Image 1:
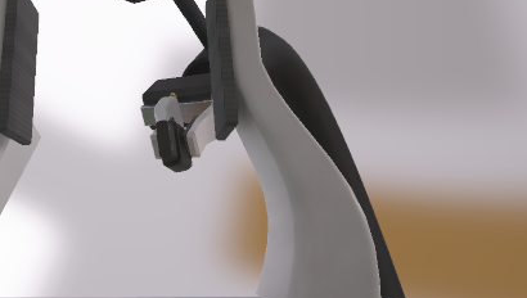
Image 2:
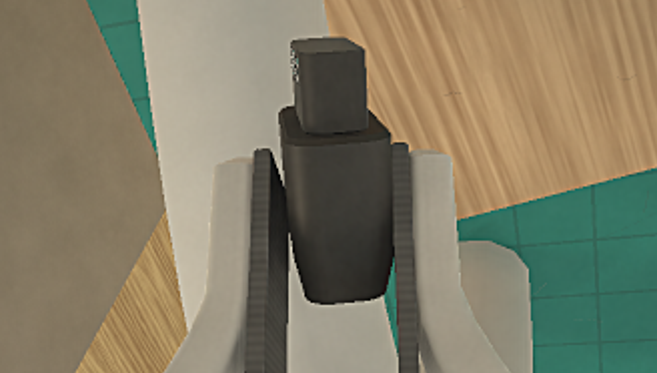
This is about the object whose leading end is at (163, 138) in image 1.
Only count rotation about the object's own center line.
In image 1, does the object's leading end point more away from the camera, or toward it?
Toward
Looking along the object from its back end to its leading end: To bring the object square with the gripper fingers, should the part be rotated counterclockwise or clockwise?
Counterclockwise
